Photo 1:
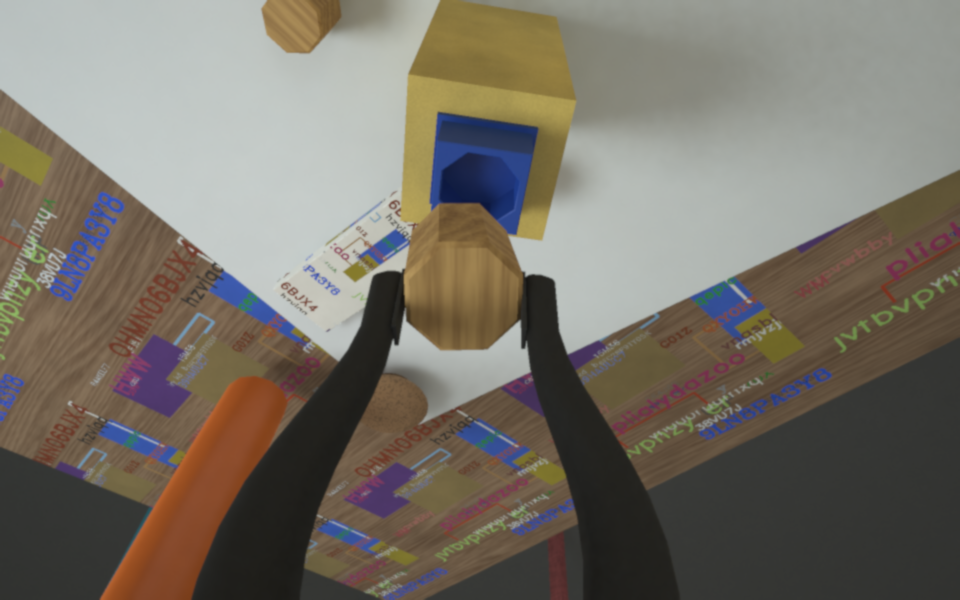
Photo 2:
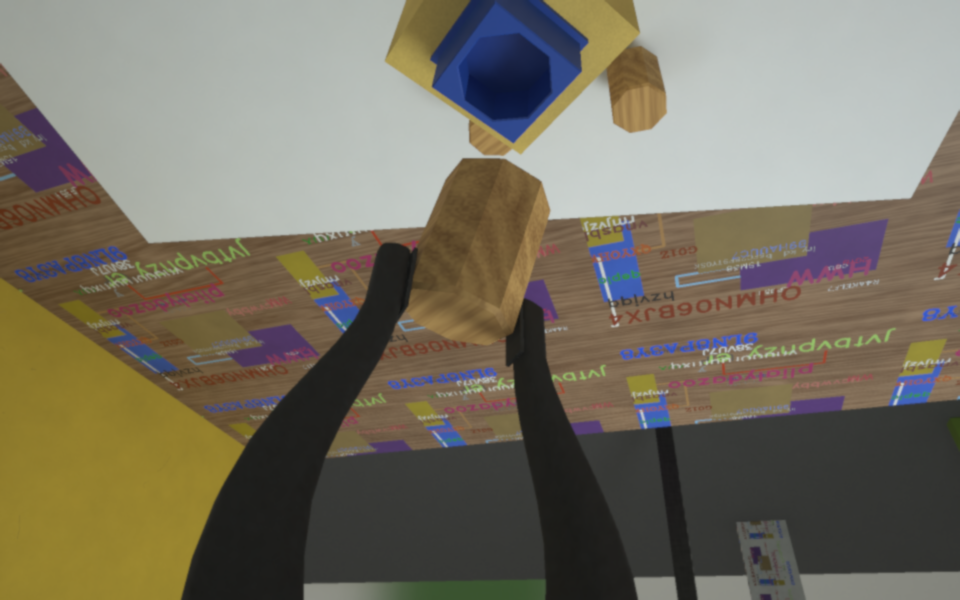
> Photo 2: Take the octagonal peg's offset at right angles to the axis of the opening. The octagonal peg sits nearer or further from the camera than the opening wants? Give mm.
Further, 6.6 mm.
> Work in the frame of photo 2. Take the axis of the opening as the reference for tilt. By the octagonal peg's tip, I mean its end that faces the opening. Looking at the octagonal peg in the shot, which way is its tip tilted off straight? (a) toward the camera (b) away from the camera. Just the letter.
a
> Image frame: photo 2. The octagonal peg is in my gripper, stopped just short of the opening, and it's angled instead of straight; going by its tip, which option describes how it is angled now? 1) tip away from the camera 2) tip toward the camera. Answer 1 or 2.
2
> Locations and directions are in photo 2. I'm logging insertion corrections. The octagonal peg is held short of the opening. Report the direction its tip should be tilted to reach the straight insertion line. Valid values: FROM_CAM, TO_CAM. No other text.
FROM_CAM
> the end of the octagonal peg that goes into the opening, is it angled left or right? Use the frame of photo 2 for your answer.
right
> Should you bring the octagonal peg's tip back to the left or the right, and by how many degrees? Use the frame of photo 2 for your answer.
The left, 13°
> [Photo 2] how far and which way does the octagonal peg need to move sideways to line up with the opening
1.0 mm left
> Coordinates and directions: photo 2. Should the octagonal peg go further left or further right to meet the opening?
left
